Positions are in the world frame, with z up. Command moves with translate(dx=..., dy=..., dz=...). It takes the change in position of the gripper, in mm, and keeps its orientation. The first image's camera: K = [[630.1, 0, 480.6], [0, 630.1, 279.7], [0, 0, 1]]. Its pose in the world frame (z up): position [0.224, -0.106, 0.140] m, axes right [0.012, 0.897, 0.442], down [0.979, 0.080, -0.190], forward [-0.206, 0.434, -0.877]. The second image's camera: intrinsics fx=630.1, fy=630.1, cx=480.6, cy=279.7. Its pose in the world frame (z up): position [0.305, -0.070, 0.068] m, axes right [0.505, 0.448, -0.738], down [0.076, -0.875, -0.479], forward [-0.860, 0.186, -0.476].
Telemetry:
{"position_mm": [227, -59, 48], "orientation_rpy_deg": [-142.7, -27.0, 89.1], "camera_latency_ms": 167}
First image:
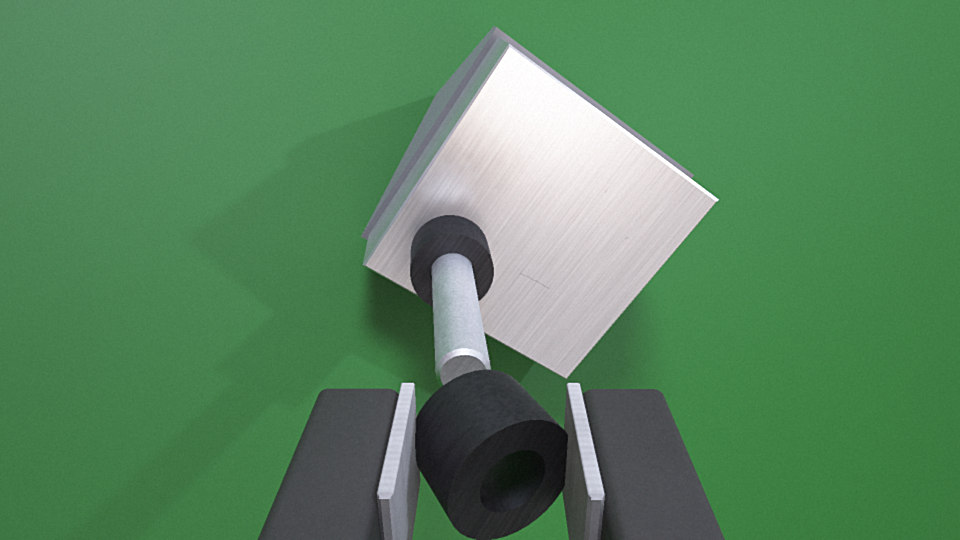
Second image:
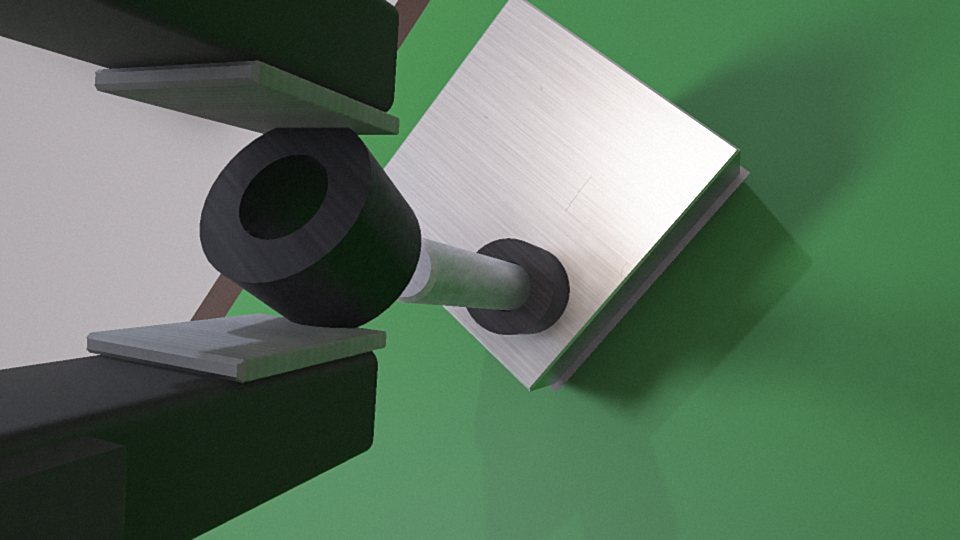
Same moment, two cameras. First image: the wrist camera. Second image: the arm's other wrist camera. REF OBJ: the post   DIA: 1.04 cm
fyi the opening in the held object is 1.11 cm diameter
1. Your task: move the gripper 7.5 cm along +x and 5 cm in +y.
translate(dx=75, dy=50, dz=0)
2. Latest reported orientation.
[-142.7, -27.0, 89.1]
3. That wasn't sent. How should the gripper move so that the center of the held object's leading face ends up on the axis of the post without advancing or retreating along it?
translate(dx=0, dy=0, dz=0)
